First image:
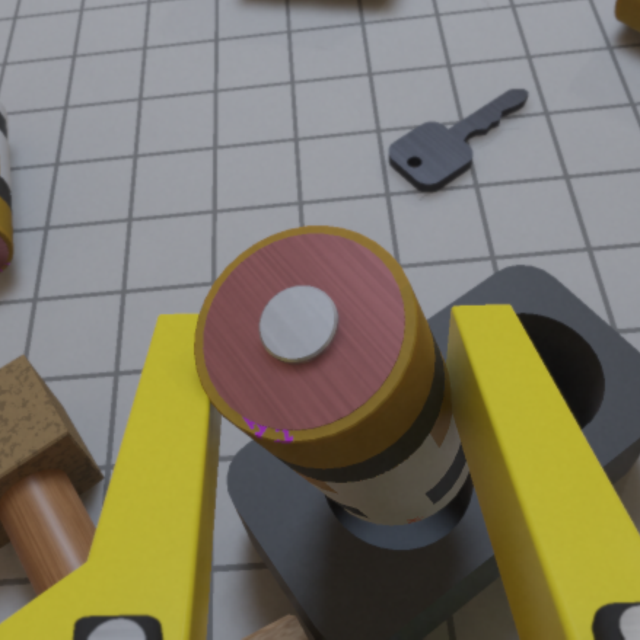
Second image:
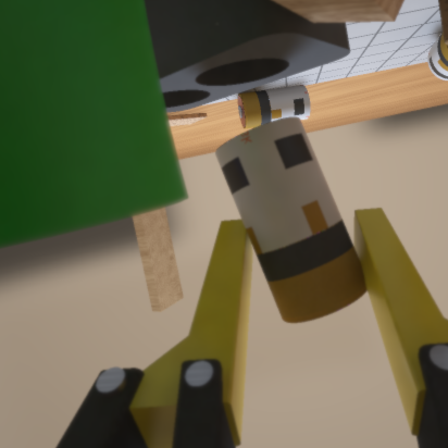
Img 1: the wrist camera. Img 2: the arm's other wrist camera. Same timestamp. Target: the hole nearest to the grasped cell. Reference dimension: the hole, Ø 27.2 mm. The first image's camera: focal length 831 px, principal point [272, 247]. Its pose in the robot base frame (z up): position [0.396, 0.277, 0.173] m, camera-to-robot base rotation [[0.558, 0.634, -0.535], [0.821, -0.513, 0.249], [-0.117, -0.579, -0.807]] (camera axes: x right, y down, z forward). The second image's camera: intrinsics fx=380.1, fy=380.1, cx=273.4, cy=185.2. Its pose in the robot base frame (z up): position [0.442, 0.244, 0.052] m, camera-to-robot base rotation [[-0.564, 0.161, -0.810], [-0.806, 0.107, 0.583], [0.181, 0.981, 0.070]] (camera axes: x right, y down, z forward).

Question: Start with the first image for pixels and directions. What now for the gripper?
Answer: Swing the grasped cell's rear end 12 deg to the right and 8 deg away from the viewer, pivoting on its tip. Shift the grasped cell 0.8 mm to the right and 1.8 mm away from the viewer. Then push it straight in.
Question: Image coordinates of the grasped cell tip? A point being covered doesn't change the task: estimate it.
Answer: [391, 442]
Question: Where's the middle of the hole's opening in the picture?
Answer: [396, 472]
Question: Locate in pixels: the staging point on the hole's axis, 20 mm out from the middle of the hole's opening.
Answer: [397, 427]
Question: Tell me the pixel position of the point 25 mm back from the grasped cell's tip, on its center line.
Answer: [354, 394]
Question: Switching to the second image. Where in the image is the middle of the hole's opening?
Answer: [242, 73]
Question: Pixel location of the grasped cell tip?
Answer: [257, 136]
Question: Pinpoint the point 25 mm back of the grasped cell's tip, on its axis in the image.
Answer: [291, 217]
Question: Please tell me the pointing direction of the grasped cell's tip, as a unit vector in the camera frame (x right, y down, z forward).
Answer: [-0.38, -0.92, 0.05]
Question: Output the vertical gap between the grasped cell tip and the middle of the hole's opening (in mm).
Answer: 18.3
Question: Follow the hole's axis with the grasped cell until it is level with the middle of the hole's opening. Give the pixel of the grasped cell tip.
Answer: [245, 71]
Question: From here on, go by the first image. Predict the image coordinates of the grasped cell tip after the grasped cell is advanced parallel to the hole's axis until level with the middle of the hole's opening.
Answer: [392, 481]
